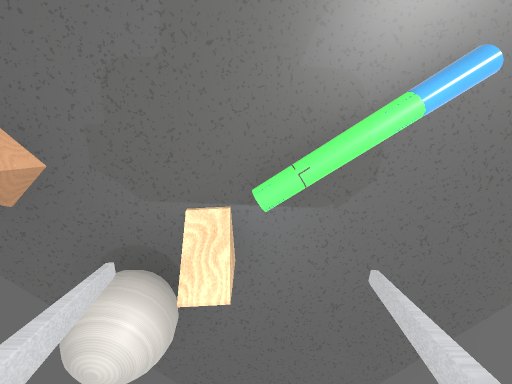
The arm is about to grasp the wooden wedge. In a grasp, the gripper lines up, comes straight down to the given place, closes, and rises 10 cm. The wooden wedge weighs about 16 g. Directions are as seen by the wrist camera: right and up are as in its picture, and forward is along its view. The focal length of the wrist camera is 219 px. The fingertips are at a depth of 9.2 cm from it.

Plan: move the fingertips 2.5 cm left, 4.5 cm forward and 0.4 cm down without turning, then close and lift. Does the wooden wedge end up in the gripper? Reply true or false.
true
